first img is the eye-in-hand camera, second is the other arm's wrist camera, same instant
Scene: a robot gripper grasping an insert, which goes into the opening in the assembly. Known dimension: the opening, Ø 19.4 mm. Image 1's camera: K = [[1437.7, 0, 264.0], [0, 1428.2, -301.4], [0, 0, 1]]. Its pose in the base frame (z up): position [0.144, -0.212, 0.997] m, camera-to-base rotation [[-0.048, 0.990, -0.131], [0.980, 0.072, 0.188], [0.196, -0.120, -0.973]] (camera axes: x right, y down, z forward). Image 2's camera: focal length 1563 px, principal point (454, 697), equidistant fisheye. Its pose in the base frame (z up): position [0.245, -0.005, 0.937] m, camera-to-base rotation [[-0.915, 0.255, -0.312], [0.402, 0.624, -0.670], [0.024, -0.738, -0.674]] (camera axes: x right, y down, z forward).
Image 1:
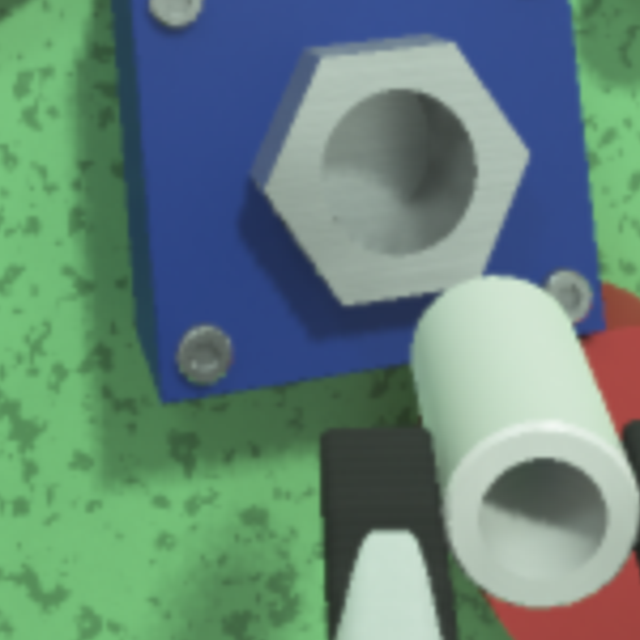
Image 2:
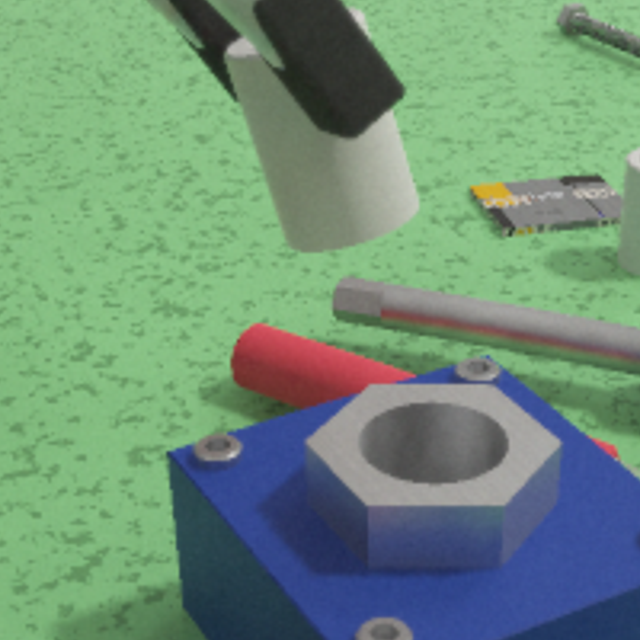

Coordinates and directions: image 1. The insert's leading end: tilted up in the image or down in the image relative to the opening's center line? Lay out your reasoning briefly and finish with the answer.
Leading end at (494, 355)
20 mm back along its center line: (534, 488)
If it were straight, that would be at (579, 434)
The difference has a component of 54.5 px down in the image
At about 12.77 px/mm, that's 54.5 / 12.77 = 4.3 mm
Its back end leans asin(4.3 / 20) = 12° that way, so its leading end points up in the image
Answer: Up
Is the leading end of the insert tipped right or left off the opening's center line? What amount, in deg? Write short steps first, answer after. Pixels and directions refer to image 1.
Leading end at (494, 355)
20 mm back along its center line: (534, 488)
If it were straight, that would be at (579, 434)
The difference has a component of 43.0 px left
At about 11.47 px/mm, that's 43.0 / 11.47 = 3.7 mm
Its back end leans asin(3.7 / 20) = 11° that way, so its leading end points right
Answer: 11° right
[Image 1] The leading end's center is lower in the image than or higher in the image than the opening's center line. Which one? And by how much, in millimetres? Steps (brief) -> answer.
Leading end at (494, 355), opening at (399, 171)
Gap along the axis ≈ 33.0 mm
Pushed straight in, it lands at (396, 264)
Its miss has a component of 92.7 px down in the image
Scale that way ≈ 8.67 px/mm
Offset = 92.7 / 8.67 = 10.7 mm
Answer: 10.7 mm lower
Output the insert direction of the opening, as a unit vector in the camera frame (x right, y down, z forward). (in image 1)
[-0.20, 0.12, 0.97]
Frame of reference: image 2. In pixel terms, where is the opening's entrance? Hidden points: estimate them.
(433, 441)
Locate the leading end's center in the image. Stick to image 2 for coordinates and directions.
(352, 222)
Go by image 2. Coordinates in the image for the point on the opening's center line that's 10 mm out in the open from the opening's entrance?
(435, 374)
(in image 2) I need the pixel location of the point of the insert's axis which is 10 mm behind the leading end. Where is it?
(327, 143)
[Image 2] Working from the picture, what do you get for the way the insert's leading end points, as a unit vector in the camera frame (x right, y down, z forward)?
[0.25, 0.76, 0.60]
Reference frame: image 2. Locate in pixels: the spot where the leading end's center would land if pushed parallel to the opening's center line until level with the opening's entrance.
(355, 458)
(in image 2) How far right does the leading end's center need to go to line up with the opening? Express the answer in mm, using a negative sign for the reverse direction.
+9.9
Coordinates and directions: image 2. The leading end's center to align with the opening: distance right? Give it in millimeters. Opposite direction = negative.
+9.9
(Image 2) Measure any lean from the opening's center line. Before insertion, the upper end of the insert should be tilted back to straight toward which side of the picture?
Right
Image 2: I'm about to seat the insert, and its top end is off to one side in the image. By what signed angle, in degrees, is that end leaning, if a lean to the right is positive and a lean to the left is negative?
-16°
